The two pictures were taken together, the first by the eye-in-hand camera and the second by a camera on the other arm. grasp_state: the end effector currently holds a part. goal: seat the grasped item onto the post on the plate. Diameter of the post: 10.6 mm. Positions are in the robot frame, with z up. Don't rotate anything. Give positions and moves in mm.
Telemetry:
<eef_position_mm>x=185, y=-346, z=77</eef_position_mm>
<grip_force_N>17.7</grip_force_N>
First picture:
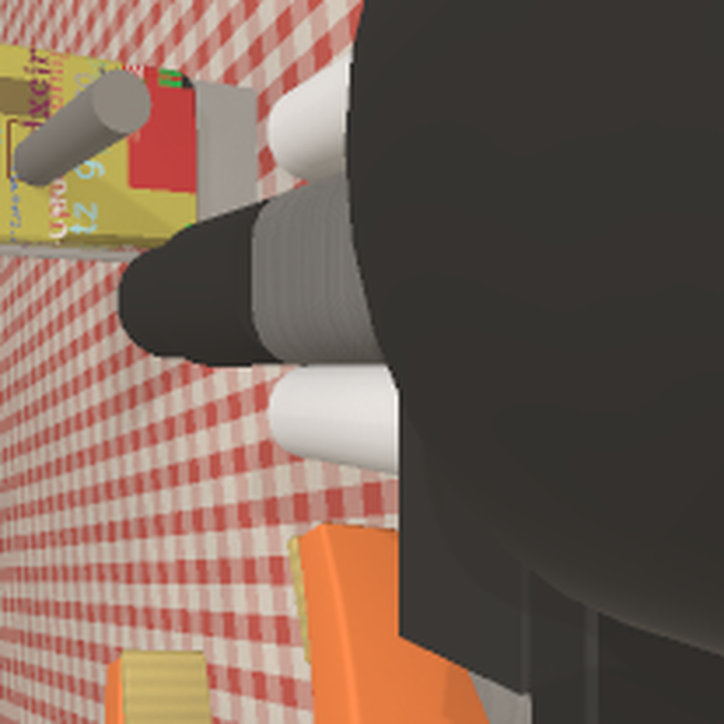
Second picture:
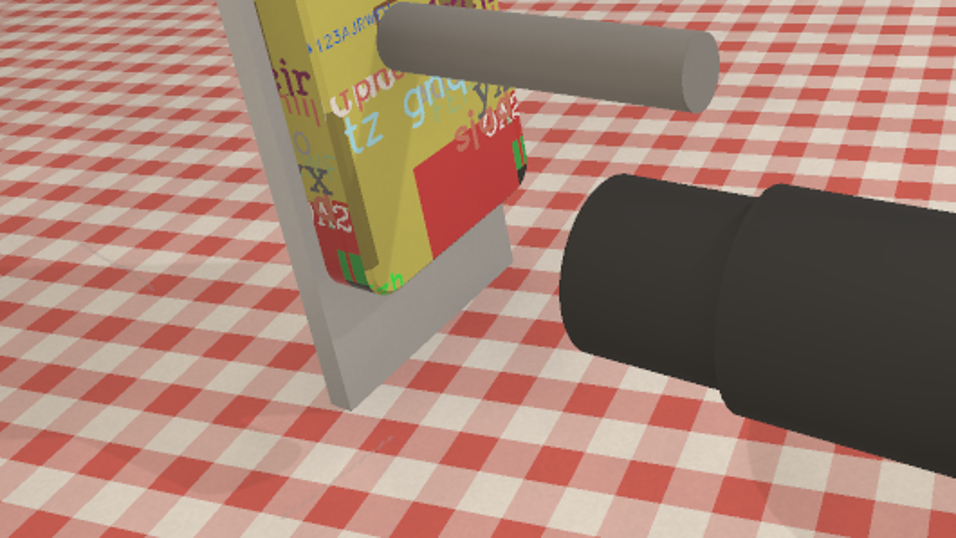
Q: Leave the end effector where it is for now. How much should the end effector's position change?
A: x=0, y=0, z=0
